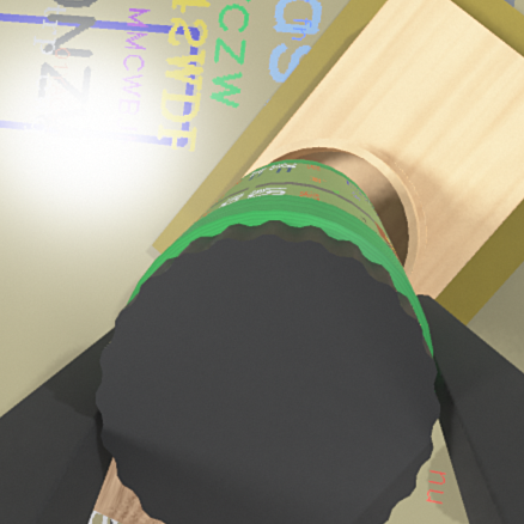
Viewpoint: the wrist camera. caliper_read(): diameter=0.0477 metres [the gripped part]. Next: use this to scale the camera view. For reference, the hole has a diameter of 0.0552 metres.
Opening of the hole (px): [318, 236]
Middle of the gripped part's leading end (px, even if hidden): [296, 243]
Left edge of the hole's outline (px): [231, 236]
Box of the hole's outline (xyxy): [231, 147, 408, 326]
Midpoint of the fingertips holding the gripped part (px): [284, 308]
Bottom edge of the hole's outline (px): [318, 326]
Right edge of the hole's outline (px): [408, 237]
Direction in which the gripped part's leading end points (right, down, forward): [0.04, -0.13, 0.99]
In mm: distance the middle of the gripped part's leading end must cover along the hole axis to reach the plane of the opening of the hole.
Can't tell exactly when looking along the axis: about 14 to 38 mm. A side view would help.
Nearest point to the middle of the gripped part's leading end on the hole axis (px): [306, 239]
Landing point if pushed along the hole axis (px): [309, 240]
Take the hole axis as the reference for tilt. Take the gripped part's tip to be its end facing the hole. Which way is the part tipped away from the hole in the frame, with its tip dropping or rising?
rising
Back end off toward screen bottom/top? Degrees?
Toward screen bottom, 8°
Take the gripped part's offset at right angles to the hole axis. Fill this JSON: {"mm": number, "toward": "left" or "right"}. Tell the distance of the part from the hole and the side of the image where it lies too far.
{"mm": 3, "toward": "left"}
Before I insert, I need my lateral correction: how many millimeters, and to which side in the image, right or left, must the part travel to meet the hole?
3 mm, right
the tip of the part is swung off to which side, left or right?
left
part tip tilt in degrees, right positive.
-9
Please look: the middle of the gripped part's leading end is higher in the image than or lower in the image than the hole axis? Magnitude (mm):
Lower, 1 mm
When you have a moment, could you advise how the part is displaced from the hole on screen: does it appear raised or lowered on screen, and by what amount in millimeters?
Lowered, 1 mm
